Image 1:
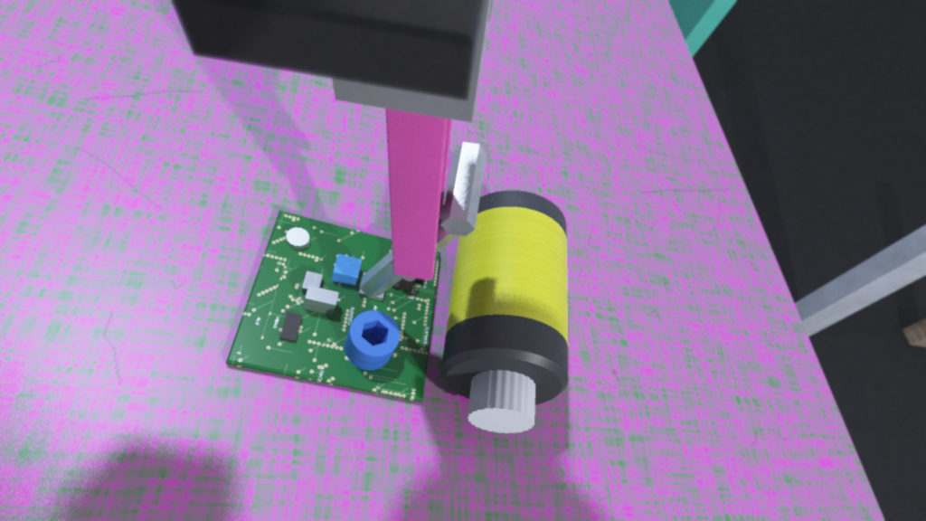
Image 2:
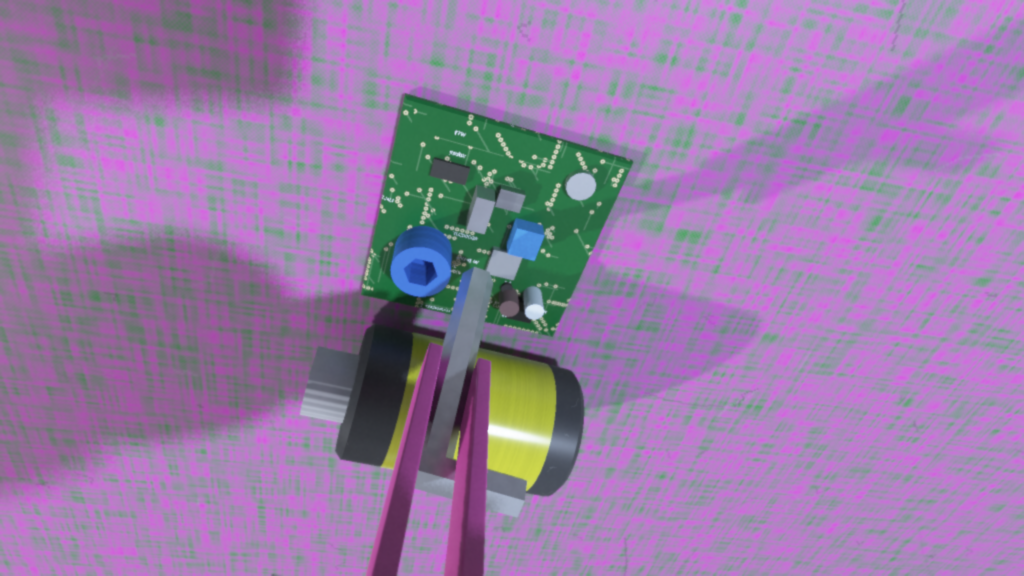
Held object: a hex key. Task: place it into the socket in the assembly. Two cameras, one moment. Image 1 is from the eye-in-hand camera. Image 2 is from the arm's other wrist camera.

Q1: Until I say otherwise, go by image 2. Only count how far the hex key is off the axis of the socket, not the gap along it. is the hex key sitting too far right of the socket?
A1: yes
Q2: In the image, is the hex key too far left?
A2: No
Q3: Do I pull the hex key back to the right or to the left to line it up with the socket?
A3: left
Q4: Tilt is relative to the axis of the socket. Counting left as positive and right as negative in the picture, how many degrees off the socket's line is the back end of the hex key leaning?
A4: 10°
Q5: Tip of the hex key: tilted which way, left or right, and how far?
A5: 10° to the right
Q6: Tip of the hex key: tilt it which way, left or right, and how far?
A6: 10° to the left
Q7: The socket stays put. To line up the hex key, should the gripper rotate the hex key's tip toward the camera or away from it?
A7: Rotate the tip 12° away from the camera.
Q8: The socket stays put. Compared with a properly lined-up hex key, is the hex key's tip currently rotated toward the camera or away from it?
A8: The tip is rotated 12° toward the camera.
